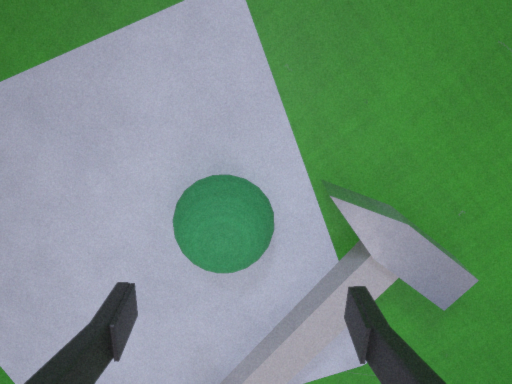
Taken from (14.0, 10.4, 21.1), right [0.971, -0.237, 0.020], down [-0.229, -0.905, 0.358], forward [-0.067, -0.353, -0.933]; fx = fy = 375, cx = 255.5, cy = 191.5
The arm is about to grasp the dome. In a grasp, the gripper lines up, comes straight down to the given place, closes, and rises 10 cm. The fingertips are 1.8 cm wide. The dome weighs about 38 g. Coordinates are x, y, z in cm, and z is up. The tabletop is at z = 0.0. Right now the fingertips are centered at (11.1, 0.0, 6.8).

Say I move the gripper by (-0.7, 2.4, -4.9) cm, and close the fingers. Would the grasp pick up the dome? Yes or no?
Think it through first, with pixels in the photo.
Open fingertips: (134, 211) and (306, 215)
Their height above the table: 2.0 cm
Way in: clear.
The fingers overlap it by 1.1 cm from their tips.
They meet a corner or a slope.
That's too steep for friction to hold.
Answer: No

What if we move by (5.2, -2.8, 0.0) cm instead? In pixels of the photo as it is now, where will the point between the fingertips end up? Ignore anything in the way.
(362, 325)

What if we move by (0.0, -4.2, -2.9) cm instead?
(261, 327)

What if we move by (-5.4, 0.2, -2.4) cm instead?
(143, 289)

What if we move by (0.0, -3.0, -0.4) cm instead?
(257, 344)
